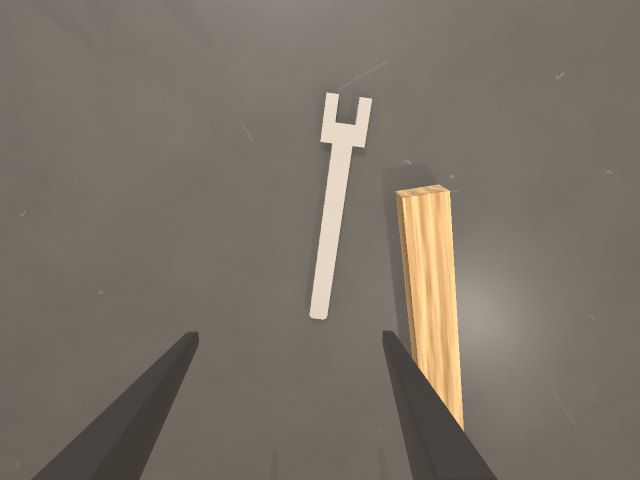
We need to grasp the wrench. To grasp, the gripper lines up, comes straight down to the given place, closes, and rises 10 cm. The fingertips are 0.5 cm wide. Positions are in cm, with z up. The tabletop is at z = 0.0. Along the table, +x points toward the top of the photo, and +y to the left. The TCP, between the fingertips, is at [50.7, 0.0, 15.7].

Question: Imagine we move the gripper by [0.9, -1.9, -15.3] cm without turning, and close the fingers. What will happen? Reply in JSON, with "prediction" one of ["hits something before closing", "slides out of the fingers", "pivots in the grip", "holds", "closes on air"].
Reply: {"prediction": "holds"}
